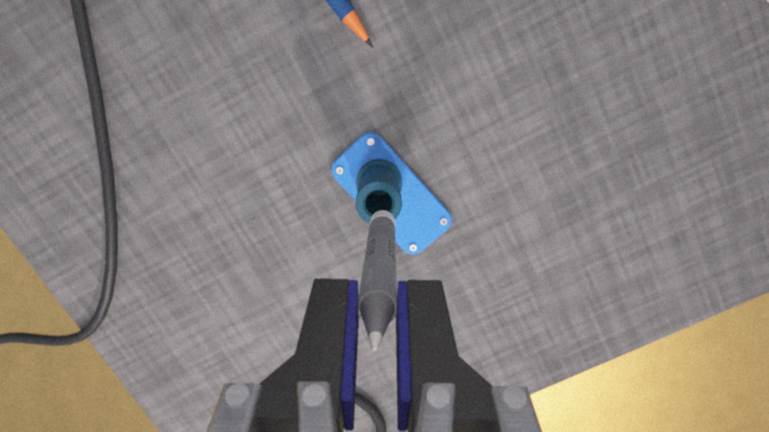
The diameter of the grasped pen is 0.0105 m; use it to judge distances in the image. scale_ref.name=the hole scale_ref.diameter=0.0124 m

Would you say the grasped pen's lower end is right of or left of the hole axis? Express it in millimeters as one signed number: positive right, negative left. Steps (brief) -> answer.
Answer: Leading end at [382, 221], hole at [378, 203]
Gap along the axis ≈ 14.2 mm
Pushed straight in, it lands at [382, 212]
Its miss has a component of 3.7 px right
Scale that way ≈ 2.22 px/mm
Offset = 3.7 / 2.22 = 1.7 mm
Final answer: 1.7
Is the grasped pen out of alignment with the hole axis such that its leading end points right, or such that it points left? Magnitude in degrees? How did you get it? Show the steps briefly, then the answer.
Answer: Leading end at [382, 221]
50 mm back along its center line: [379, 265]
If it were straight, that would be at [383, 265]
The difference has a component of 3.2 px left
At about 3.11 px/mm, that's 3.2 / 3.11 = 1.0 mm
Its back end leans asin(1.0 / 50) = 1° that way, so its leading end points right
Final answer: 1° right
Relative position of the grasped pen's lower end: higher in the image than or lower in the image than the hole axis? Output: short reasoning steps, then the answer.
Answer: Leading end at [382, 221], hole at [378, 203]
Gap along the axis ≈ 14.2 mm
Pushed straight in, it lands at [382, 212]
Its miss has a component of 9.1 px down in the image
Scale that way ≈ 2.14 px/mm
Offset = 9.1 / 2.14 = 4.3 mm
Final answer: Lower
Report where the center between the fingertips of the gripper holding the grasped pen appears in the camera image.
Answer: [377, 298]
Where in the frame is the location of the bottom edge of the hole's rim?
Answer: [378, 216]
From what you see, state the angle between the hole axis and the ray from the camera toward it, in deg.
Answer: 14
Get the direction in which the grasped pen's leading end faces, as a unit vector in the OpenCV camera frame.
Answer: [0.01, -0.27, 0.96]
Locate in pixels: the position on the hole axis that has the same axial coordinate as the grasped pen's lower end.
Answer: [378, 212]
